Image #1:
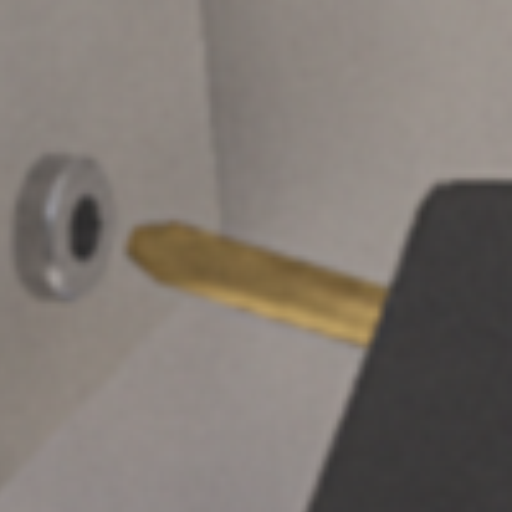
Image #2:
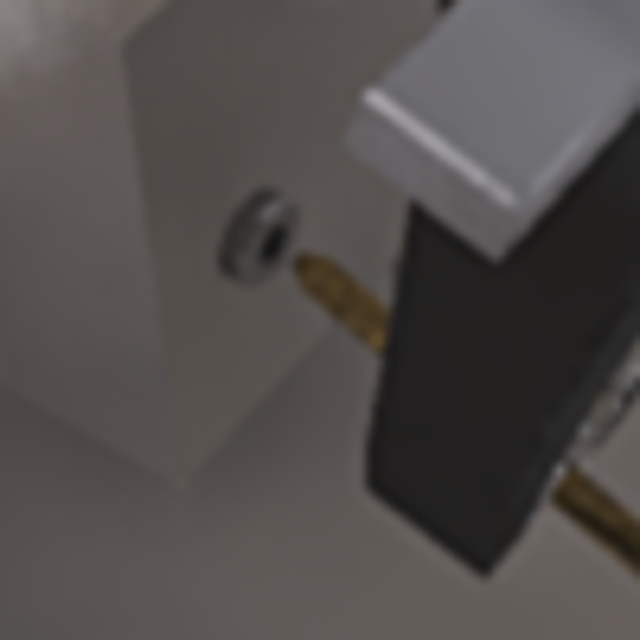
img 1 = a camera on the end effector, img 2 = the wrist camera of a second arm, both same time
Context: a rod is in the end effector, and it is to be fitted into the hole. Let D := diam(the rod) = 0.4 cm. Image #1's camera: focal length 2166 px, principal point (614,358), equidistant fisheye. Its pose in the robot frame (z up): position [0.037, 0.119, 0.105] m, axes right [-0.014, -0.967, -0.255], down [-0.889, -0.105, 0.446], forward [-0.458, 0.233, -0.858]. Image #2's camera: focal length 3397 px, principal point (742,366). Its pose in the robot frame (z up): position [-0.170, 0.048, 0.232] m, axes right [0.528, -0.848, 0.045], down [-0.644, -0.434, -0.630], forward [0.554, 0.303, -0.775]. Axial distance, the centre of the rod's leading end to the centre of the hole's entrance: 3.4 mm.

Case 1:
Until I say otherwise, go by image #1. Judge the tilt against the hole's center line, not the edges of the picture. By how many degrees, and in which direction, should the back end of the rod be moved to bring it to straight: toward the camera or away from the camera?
6°, toward the camera

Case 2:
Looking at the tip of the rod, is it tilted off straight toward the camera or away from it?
Toward

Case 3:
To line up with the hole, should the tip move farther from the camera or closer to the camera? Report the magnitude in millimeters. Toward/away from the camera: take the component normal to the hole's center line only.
0.2 mm farther

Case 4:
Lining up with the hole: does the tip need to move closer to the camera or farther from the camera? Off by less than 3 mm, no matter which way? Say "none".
none
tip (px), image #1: (132,241)
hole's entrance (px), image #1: (85,229)
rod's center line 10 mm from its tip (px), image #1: (283,288)
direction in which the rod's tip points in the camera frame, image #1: [-0.95, -0.29, 0.12]
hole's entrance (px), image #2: (272,244)
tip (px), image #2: (300,260)
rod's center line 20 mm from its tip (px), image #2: (450,388)
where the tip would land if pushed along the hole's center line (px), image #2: (269,244)
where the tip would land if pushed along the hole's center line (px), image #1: (83,236)

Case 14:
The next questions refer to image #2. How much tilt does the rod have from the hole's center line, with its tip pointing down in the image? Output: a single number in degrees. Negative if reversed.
-11
